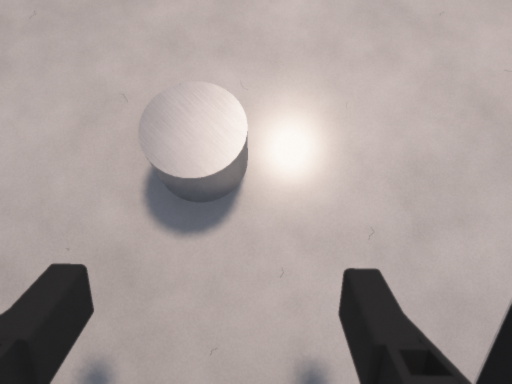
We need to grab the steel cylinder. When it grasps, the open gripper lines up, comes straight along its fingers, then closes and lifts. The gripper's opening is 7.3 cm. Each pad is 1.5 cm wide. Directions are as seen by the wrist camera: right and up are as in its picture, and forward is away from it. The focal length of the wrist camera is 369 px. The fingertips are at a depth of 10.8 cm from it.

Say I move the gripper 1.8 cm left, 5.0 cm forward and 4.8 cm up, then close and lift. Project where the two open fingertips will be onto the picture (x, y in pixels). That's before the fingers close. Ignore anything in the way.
(101, 145) and (272, 148)

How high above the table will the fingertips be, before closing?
2.2 cm

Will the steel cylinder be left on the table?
No

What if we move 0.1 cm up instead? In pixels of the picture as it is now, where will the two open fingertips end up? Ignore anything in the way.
(91, 287) and (340, 291)

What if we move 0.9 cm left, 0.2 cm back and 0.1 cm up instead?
(58, 287) and (311, 291)

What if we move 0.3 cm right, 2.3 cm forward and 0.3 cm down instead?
(128, 279) and (333, 282)

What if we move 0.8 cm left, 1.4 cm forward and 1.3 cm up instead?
(84, 237) and (306, 241)

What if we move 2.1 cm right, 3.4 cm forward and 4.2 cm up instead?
(186, 155) and (375, 159)

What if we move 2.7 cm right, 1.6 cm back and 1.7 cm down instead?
(169, 376) and (461, 380)
